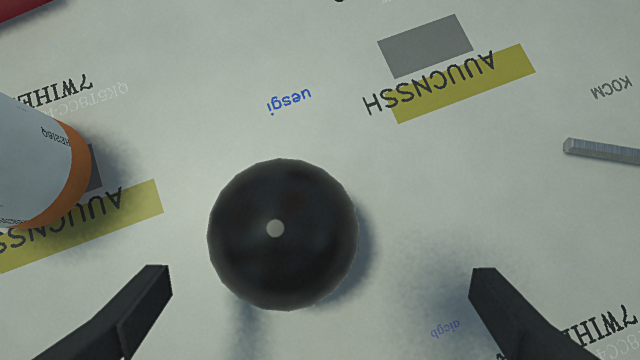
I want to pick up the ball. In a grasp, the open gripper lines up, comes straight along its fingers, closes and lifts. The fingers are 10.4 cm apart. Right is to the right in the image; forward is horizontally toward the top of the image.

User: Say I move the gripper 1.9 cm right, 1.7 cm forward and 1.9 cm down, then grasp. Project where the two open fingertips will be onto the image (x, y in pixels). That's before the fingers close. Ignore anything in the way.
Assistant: (240, 233) and (491, 236)

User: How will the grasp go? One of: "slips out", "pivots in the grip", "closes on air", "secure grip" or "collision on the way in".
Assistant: collision on the way in

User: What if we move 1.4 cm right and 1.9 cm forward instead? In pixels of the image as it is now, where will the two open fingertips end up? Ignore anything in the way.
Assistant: (214, 225) and (503, 228)

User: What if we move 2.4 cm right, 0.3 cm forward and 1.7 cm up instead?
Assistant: (225, 274) and (572, 277)

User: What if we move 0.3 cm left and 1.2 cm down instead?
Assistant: (176, 276) and (447, 279)

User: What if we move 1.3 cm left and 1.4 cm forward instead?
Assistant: (136, 237) and (428, 240)

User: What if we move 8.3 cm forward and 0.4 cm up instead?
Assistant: (185, 57) and (454, 59)

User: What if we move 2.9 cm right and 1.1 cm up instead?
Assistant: (248, 283) and (578, 286)

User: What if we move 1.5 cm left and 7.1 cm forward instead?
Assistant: (149, 91) and (416, 93)
